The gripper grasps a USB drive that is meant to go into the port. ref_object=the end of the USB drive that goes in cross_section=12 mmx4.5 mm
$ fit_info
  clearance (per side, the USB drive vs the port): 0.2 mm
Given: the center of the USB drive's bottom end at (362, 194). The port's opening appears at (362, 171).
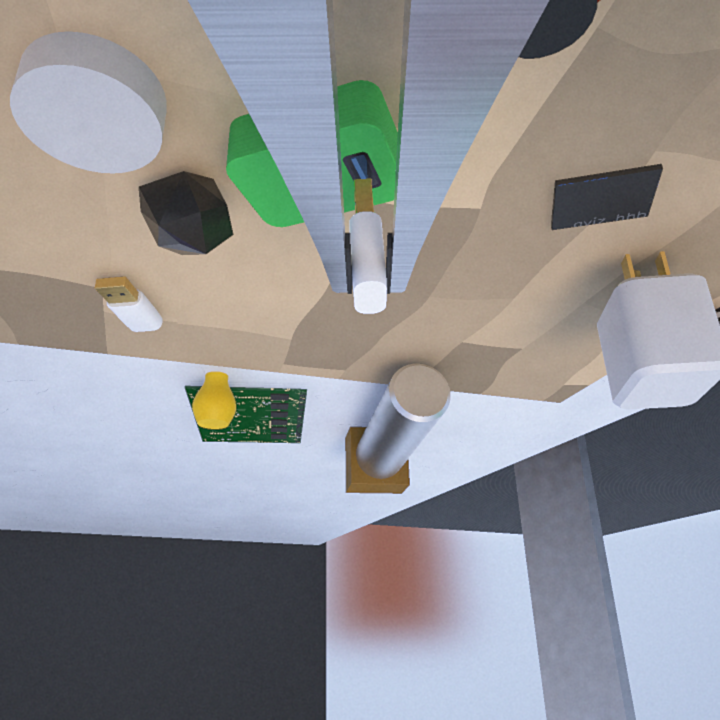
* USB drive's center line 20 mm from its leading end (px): (367, 254)
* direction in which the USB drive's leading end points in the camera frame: [-0.05, -0.89, 0.46]
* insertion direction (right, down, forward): [-0.02, -0.91, 0.42]
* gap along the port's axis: 7.7 mm
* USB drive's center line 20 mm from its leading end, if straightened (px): (364, 256)
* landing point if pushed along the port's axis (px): (362, 171)
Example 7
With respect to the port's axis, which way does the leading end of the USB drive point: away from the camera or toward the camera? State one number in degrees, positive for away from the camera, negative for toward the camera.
2
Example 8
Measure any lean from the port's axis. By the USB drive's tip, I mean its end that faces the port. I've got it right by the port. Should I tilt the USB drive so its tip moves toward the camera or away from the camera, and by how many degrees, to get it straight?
Tip toward the camera, 2°
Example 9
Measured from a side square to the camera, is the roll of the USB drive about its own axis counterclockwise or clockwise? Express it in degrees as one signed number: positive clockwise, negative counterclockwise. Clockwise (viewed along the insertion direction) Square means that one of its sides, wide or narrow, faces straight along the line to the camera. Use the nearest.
2
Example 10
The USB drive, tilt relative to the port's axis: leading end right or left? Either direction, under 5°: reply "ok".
ok
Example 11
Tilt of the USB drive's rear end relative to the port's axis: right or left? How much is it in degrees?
2° right
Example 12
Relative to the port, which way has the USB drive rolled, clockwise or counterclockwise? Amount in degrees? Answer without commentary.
19° clockwise
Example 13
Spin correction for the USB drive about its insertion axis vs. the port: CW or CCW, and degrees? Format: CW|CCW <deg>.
CCW 19
